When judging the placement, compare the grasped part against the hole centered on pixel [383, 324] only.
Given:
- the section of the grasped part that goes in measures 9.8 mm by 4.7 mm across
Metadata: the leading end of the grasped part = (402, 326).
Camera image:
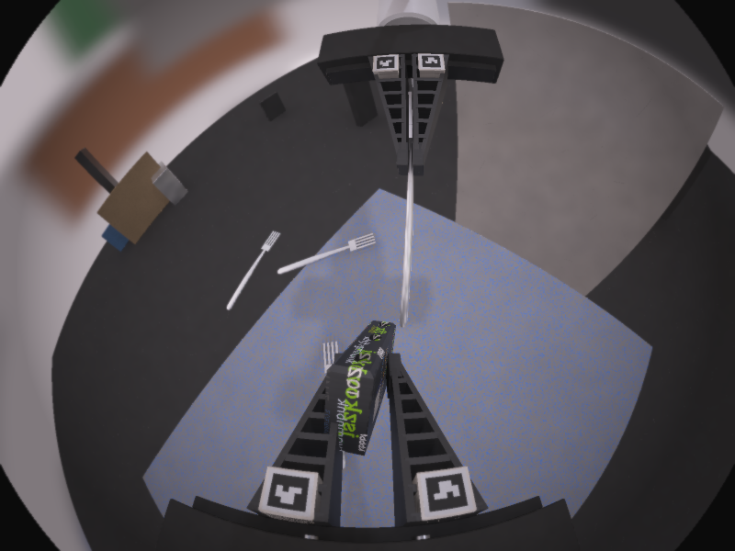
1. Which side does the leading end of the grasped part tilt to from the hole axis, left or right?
Right
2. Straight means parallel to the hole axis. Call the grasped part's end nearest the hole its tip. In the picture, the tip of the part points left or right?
right
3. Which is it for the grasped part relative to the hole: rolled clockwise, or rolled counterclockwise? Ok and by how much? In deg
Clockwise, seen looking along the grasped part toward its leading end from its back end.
Hard to tell from this view: somewhere between 13.0 degrees clockwise and 17.0 degrees counterclockwise. I'd look again from closer, or from another side.
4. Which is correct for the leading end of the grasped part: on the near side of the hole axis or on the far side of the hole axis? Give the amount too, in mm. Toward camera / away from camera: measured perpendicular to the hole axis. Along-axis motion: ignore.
Can't tell exactly from this view: probably between 5.0 mm to the near side and 6.0 mm to the far side. I'd look again from closer, or from another side.
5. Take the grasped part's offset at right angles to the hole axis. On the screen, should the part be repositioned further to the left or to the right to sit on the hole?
It should be repositioned further to the left.
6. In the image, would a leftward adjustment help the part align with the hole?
Yes
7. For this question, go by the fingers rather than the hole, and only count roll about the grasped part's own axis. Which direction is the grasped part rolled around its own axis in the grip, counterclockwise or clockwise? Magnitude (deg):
Unclear from this view: probably between 23.0 degrees clockwise and 7.0 degrees counterclockwise. I'd look again from closer, or from another side.
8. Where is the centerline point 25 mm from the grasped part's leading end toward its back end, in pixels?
(405, 286)
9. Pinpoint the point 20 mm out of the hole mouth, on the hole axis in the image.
(386, 292)
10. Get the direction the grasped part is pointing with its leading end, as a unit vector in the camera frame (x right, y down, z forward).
[-0.05, 1.00, 0.06]
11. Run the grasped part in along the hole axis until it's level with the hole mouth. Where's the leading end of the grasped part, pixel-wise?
(402, 326)
